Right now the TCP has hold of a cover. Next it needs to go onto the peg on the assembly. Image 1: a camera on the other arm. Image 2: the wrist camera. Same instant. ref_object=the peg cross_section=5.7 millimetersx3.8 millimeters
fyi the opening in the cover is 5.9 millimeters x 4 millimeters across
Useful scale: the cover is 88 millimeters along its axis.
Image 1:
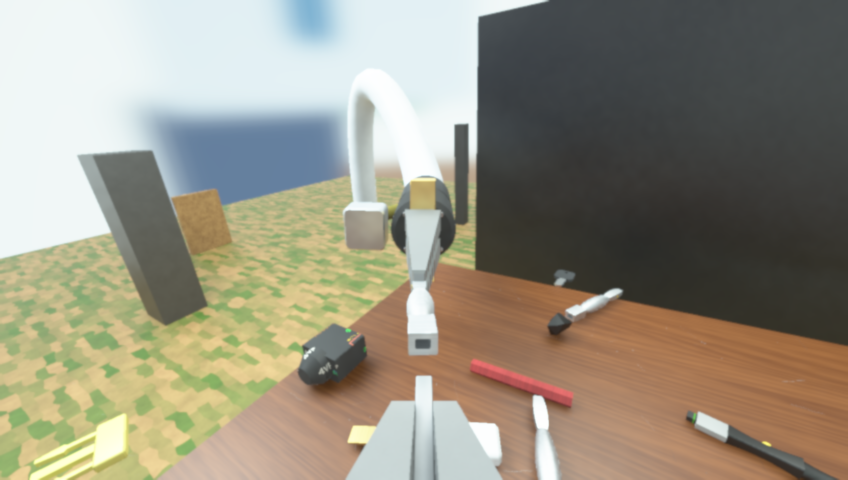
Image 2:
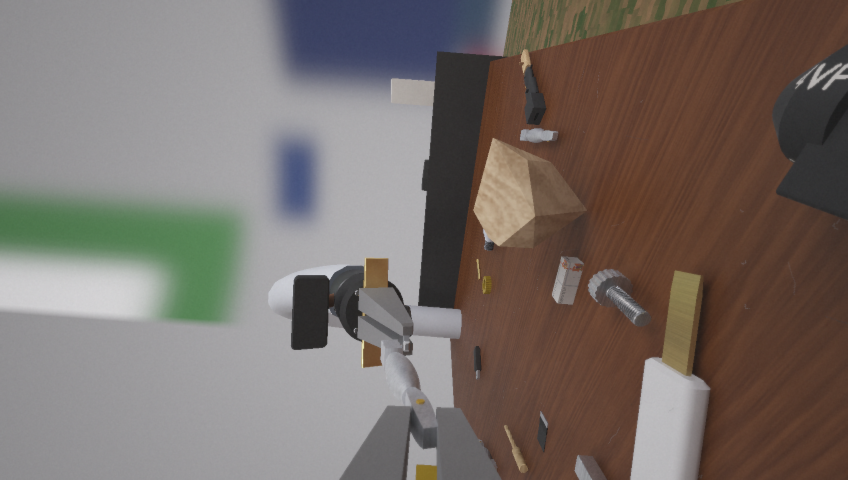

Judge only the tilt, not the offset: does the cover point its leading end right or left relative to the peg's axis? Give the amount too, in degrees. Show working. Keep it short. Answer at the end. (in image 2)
Leading end at (389, 349)
50 mm back along its center line: (405, 384)
If it were straight, that would be at (384, 390)
The difference has a component of 20.6 px right
At about 2.51 px/mm, that's 20.6 / 2.51 = 8.2 mm
Its back end leans asin(8.2 / 50) = 9° that way, so its leading end points left
=> left, 9°
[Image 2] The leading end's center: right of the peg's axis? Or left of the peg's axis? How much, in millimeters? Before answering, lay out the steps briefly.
Leading end at (389, 349), peg at (406, 346)
Gap along the axis ≈ 6.4 mm
Pushed straight on, it lands at (389, 346)
Its miss has a component of 17.3 px left
Scale that way ≈ 1.72 px/mm
Offset = 17.3 / 1.72 = 10.1 mm
=> left, 10.1 mm
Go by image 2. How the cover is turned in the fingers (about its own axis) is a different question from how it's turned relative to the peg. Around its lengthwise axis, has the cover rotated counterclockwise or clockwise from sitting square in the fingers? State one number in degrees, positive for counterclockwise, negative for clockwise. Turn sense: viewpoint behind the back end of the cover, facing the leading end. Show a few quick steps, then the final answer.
Across its leading end, its midline runs from (380, 350) to (397, 349)
Square in the fingers, that would run from (380, 350) to (397, 349)
So it's rolled about 0°
=> 0
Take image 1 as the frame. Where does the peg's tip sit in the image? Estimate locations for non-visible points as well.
(423, 378)
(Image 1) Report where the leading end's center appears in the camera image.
(422, 343)
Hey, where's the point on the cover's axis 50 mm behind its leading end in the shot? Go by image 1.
(420, 300)
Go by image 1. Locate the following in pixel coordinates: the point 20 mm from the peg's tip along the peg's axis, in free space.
(423, 344)
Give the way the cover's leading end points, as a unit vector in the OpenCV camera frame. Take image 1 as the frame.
[0.03, 0.13, -0.99]
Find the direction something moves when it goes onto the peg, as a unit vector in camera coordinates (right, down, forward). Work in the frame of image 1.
[0.00, 0.29, -0.96]
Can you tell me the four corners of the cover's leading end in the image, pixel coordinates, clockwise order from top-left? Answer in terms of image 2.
(381, 339), (397, 339), (397, 359), (380, 360)
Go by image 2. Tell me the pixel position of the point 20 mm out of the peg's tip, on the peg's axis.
(407, 358)
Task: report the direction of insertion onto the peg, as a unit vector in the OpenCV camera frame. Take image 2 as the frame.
[-0.08, 0.04, 1.00]
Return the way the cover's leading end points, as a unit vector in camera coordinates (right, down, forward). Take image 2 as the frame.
[-0.24, 0.07, 0.97]
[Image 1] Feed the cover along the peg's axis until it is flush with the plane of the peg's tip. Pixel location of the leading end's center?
(422, 355)
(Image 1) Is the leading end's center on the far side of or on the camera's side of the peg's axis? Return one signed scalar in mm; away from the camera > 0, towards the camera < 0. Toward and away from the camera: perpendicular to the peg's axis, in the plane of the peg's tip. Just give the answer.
-10.0
